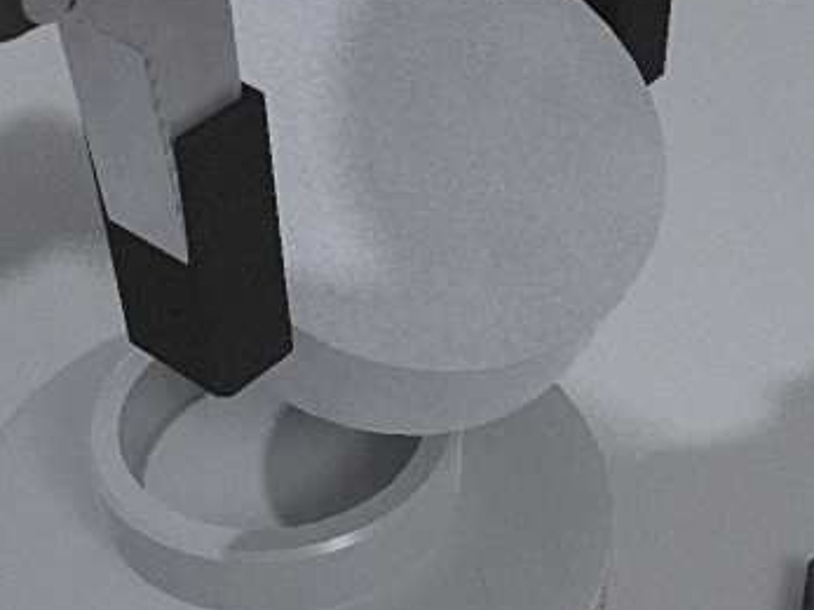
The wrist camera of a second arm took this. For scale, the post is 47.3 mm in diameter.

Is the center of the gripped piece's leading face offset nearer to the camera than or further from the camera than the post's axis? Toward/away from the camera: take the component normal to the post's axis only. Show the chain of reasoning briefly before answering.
Bottom at (395, 223), post at (272, 414)
Gap along the axis ≈ 23.9 mm
Pushed straight on, it lands at (402, 373)
Its miss has a component of 30.0 px further from the camera
Scale that way ≈ 5.4 px/mm
Offset = 30.0 / 5.4 = 5.6 mm
Final answer: further
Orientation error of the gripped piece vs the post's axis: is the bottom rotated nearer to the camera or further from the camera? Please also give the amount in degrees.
further, 26 degrees
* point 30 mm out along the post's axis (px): (247, 221)
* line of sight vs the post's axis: 46 degrees
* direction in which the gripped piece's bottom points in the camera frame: [-0.19, 0.32, 0.93]
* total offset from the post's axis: 17.8 mm
